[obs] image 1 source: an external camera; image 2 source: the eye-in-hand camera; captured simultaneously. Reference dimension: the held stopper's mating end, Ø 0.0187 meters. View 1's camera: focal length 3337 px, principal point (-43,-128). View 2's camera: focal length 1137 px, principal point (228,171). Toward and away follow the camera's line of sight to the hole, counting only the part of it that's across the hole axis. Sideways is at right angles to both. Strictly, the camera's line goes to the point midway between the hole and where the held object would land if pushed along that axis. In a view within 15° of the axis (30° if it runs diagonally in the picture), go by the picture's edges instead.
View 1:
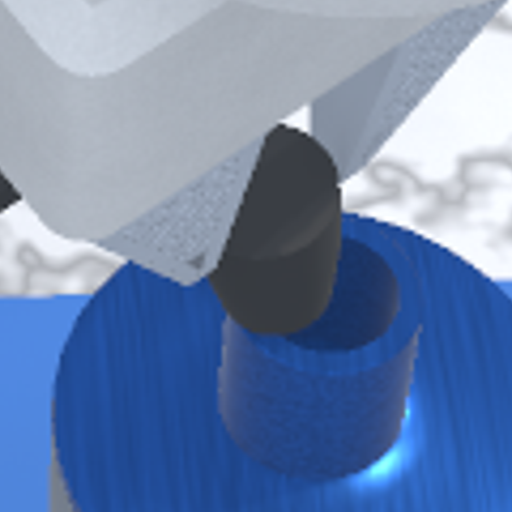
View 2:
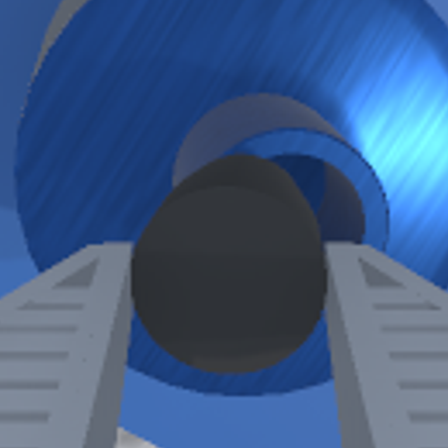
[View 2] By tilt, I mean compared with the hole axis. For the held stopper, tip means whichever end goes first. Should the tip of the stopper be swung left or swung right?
It should be swung left.
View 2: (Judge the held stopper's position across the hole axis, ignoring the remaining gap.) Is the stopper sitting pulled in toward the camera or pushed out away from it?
Pulled in toward the camera, 5.7 mm.
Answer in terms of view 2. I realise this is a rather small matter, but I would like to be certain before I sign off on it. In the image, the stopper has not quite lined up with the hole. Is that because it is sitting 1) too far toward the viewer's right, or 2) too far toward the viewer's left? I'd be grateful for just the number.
2
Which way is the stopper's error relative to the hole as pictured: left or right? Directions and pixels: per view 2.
Left
